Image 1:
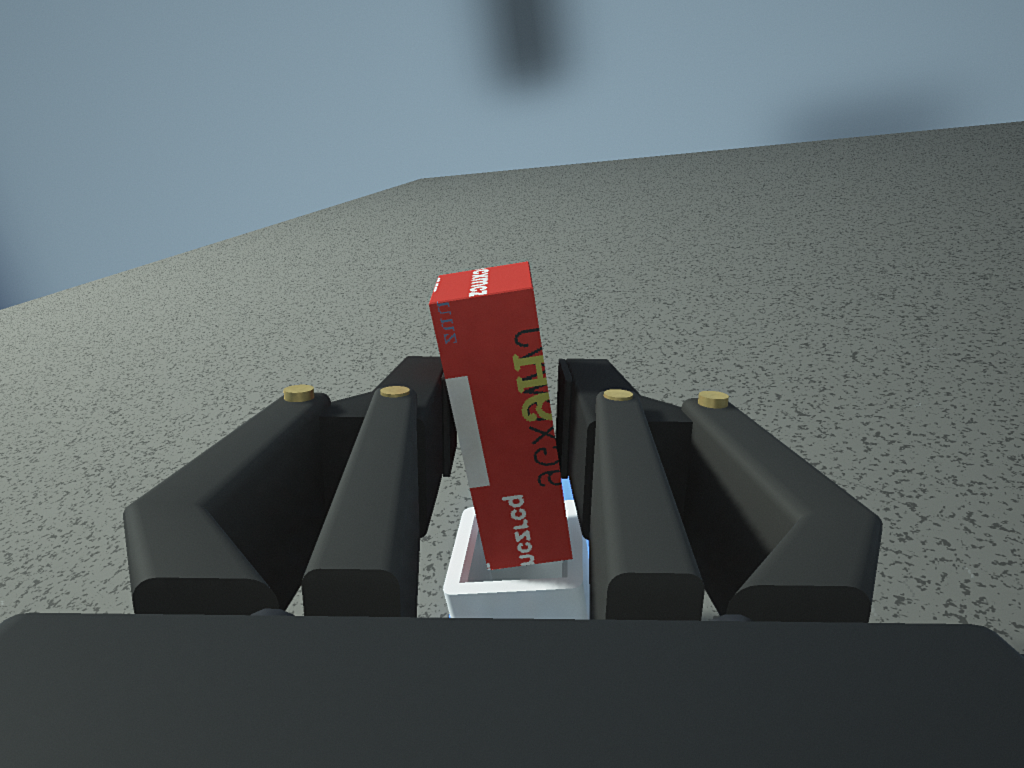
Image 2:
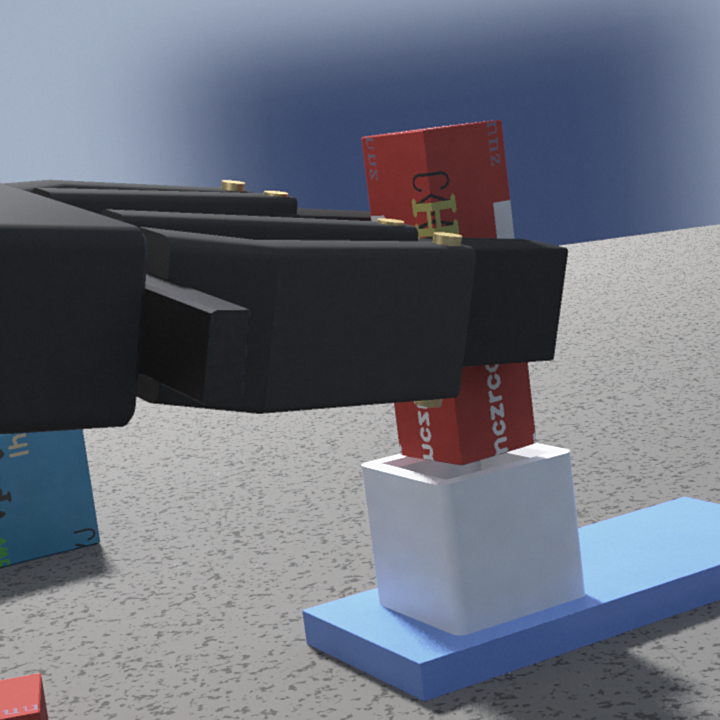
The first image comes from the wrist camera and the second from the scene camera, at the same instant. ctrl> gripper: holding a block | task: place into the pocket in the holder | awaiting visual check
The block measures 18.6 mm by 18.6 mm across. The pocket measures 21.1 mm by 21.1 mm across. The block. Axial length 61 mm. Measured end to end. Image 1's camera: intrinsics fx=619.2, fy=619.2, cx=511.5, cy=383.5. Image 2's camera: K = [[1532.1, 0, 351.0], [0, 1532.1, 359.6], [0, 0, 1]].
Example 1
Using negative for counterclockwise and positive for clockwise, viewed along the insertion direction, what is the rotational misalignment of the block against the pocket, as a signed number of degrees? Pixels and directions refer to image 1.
-6°

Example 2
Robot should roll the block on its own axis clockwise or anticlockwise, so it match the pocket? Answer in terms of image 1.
clockwise

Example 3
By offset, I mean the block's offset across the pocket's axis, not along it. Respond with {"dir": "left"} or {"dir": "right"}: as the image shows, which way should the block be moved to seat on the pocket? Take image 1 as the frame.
{"dir": "left"}

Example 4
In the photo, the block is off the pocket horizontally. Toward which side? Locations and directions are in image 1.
The right side

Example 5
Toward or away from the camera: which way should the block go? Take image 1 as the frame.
Away from the camera

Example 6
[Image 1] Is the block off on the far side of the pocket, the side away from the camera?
No

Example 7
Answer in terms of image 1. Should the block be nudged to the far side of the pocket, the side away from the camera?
Yes
